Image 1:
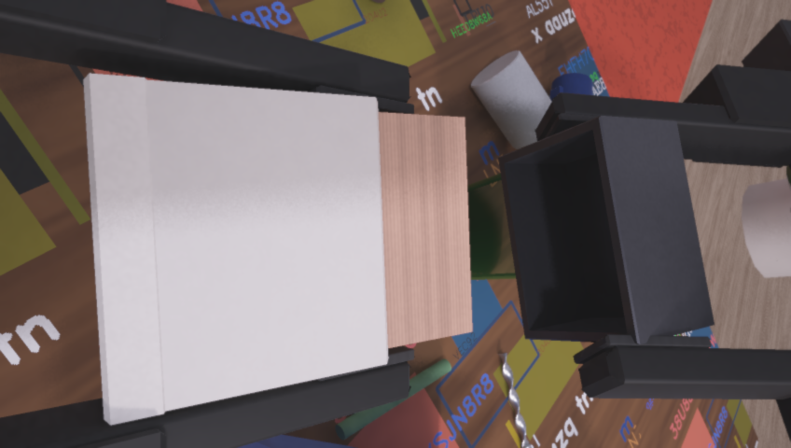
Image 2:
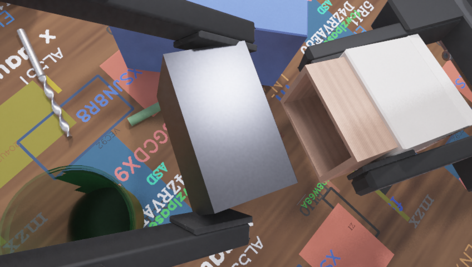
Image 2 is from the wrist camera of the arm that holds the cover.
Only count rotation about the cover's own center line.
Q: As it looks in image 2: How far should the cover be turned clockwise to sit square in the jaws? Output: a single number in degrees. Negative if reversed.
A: 17
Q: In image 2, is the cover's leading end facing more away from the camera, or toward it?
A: away
